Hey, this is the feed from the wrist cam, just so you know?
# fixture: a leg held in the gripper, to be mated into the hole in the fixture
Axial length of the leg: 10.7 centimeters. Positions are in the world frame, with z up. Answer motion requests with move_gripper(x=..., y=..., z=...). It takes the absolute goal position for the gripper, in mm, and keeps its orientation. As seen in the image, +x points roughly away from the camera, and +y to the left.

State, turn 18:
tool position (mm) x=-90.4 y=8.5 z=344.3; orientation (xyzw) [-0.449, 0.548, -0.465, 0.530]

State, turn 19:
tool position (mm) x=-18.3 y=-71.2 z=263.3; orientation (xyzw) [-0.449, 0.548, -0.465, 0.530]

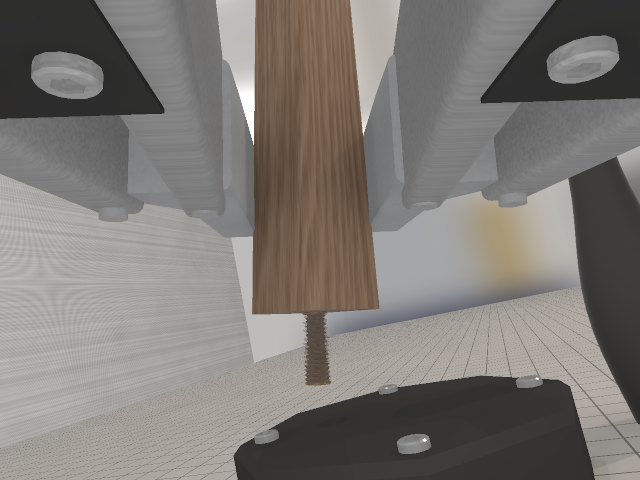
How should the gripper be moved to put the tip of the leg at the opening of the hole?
move_gripper(x=-18.2, y=-72.4, z=254.7)

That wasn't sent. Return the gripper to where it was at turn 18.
move_gripper(x=-90.4, y=8.5, z=344.3)
